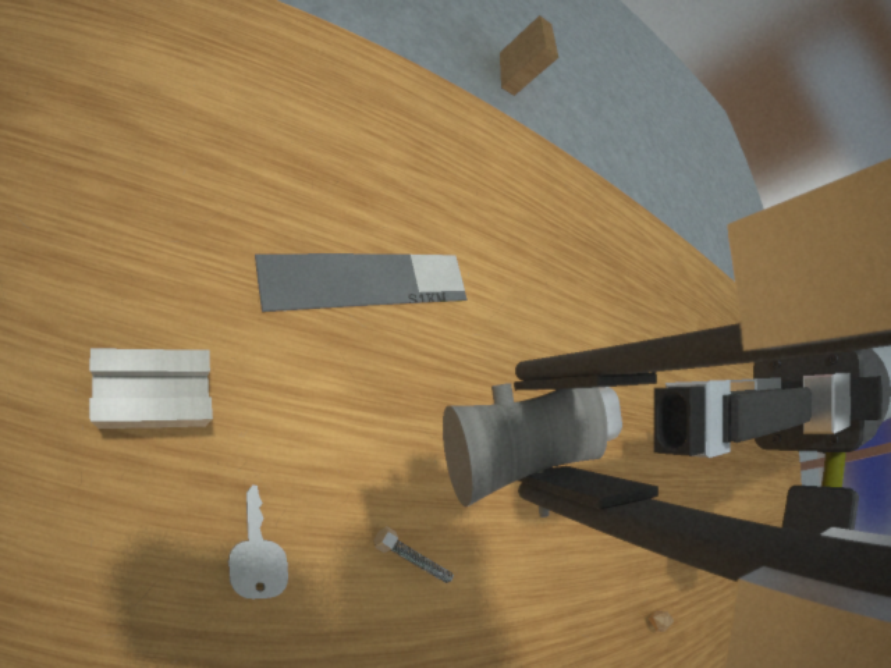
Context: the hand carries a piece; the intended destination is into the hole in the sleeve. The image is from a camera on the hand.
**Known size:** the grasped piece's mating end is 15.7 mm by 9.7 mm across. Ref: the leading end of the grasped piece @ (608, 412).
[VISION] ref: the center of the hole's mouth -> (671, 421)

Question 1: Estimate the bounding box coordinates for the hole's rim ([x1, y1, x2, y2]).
[657, 393, 686, 448]

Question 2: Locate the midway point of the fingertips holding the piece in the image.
(541, 429)

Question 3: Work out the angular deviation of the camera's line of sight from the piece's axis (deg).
43°

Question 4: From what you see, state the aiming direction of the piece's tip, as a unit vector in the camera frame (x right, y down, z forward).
[0.87, -0.10, 0.49]

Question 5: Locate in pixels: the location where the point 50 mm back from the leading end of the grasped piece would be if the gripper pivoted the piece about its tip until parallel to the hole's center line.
(456, 421)

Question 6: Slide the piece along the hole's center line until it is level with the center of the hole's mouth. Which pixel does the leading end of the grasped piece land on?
(650, 408)

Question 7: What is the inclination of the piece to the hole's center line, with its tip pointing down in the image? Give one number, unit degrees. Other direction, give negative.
-9

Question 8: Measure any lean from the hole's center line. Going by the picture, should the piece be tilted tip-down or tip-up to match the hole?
tip-down

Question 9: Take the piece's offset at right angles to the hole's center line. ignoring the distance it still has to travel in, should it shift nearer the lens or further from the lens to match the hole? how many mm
nearer the lens, 7.9 mm

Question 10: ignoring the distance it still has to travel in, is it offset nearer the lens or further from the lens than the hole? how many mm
further from the lens, 7.9 mm

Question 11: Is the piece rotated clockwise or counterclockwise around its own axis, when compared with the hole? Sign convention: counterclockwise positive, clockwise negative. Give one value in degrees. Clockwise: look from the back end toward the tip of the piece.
2

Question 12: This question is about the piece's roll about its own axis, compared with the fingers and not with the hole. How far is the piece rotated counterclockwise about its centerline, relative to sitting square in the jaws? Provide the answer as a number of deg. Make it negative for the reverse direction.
1
